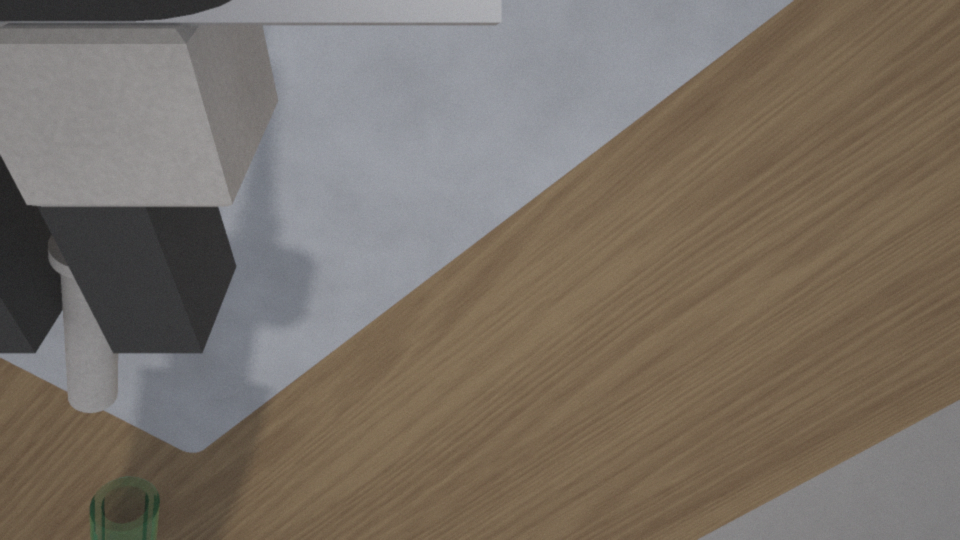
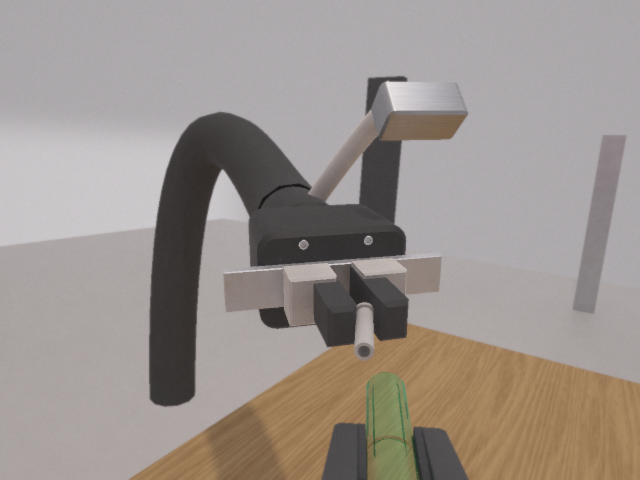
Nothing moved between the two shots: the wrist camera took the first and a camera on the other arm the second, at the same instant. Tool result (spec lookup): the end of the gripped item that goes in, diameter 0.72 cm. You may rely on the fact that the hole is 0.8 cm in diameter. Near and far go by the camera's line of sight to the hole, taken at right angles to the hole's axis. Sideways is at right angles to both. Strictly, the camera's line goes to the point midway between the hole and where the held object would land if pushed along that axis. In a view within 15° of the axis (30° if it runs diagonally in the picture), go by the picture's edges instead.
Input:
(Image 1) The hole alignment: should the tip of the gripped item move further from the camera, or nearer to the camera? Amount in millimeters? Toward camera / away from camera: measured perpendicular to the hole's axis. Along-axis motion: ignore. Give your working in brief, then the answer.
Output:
Image 1: tip at (93, 394), hole at (125, 503)
Image 2: tip at (364, 351), hole at (385, 388)
Let g be the gap along the axis, d the offset away from image 1's camera, and s the offset to the right in image 1
s ≈ -5.0 mm
In image 1 it looks 17.8 mm out along the axis: 0.49 g + 0.87 d + 0.03 s = 17.8
In image 2 it looks 13.0 mm out along the axis: 0.56 g - 0.75 d - 0.36 s = 13.0
Solving: g = 27.2 mm, d = 5.3 mm
=> nearer, 5.3 mm
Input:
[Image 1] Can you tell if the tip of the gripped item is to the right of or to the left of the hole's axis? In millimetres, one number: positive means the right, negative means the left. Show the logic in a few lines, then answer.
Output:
Tip at (93, 394), hole at (125, 503)
Gap along the axis ≈ 27.2 mm
Pushed straight in, it lands at (95, 482)
Its miss has a component of 30.5 px to the left
Scale that way ≈ 6.05 px/mm
Offset = 30.5 / 6.05 = 5.0 mm
=> -5.0
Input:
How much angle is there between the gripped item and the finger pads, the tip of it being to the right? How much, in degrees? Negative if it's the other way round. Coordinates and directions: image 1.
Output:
-19
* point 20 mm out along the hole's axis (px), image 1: (127, 443)
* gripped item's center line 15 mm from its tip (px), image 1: (91, 334)
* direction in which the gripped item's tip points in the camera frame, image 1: [-0.33, 0.72, 0.62]
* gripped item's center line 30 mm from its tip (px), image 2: (364, 316)
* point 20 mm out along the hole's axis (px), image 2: (383, 354)
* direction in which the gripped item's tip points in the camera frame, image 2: [-0.10, 0.26, -0.96]
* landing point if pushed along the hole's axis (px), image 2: (363, 396)
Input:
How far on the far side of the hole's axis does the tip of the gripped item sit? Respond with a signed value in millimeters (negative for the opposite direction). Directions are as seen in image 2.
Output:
+2.8
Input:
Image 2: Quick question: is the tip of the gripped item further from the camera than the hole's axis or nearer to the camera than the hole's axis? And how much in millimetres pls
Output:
further, 2.8 mm
